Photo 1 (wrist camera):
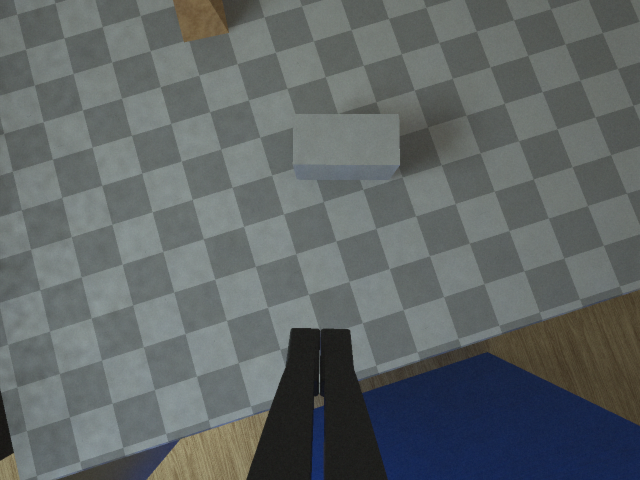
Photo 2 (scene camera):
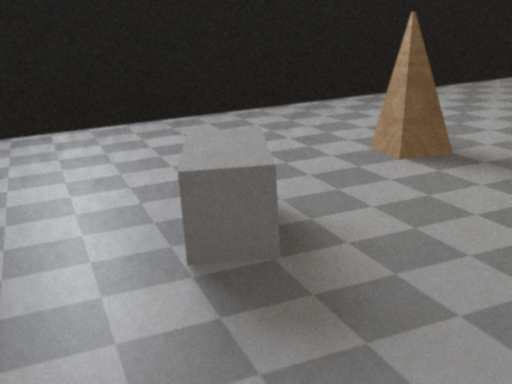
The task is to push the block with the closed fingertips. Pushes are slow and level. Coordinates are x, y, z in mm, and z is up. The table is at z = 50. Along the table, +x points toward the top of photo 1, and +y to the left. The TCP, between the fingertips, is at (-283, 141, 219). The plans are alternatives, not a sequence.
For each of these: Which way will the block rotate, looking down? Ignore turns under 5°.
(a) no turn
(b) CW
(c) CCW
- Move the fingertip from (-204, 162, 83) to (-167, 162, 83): b
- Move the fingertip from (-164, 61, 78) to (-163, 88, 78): a
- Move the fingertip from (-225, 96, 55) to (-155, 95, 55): c
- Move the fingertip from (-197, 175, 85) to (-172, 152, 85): b
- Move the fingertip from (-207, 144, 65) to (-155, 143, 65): b
